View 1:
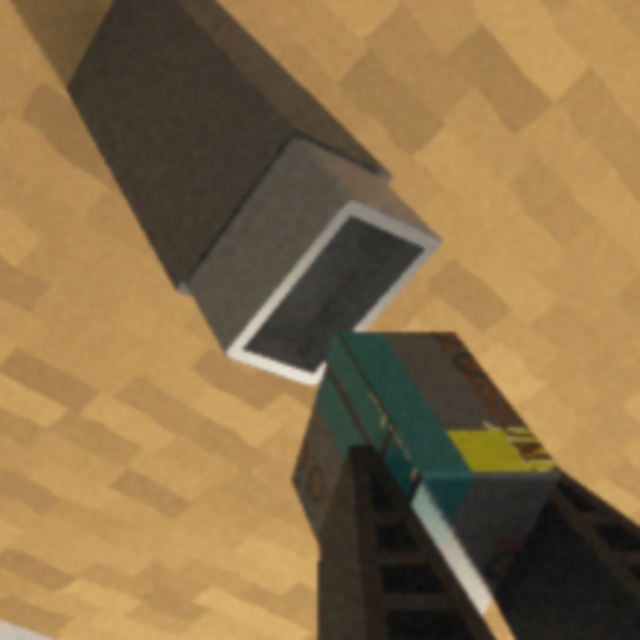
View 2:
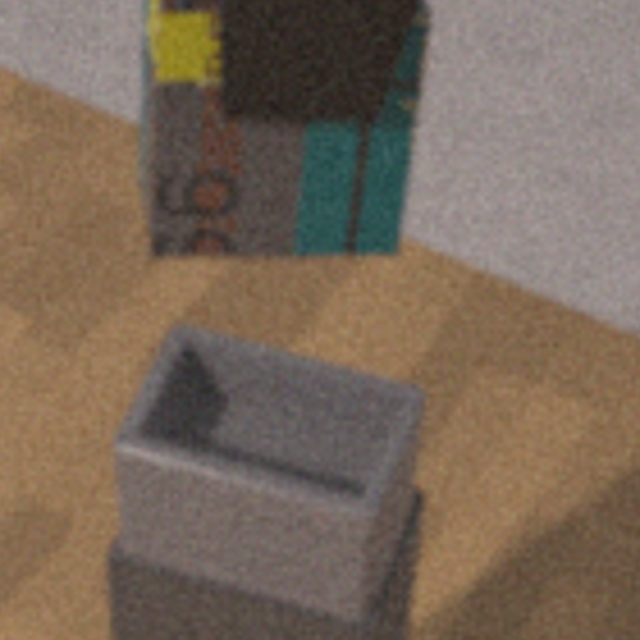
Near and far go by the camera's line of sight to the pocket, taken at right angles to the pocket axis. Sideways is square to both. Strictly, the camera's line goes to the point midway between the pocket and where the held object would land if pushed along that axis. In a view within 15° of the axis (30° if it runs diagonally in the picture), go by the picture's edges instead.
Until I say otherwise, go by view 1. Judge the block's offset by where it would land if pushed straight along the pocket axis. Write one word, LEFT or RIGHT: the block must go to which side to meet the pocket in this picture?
RIGHT
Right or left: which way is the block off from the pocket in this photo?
It's off to the left.
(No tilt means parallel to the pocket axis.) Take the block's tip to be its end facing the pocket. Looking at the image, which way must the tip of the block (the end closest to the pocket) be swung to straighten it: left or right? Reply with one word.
left
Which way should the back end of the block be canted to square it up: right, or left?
It should be canted right.
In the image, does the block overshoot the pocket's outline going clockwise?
No.
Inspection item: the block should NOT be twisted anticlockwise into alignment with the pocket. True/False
True
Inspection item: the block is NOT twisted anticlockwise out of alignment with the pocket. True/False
False
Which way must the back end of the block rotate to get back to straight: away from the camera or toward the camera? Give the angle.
Away from the camera, 8.5°
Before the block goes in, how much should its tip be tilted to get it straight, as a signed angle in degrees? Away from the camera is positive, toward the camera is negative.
-8.5°
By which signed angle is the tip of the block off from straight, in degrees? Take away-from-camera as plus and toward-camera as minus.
+8.5°
